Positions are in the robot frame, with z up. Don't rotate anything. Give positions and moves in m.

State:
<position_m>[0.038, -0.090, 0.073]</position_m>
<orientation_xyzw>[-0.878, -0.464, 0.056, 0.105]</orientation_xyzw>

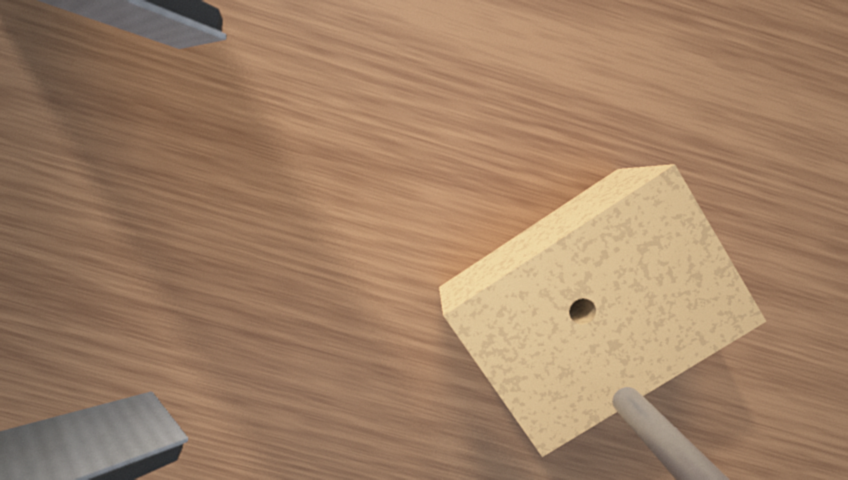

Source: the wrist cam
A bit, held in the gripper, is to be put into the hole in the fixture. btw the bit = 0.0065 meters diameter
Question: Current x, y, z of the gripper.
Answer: [0.038, -0.090, 0.073]
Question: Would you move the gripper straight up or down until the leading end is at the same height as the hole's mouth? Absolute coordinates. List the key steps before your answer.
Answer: Now at [0.038, -0.090, 0.073]
Move by [0.000, 0.000, -0.010]
x: 0.038 + 0.000 = 0.038
y: -0.090 + 0.000 = -0.090
z: 0.073 - 0.010 = 0.063
So: [0.038, -0.090, 0.063]
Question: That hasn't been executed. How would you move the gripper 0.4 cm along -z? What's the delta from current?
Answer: [0.000, 0.000, -0.004]
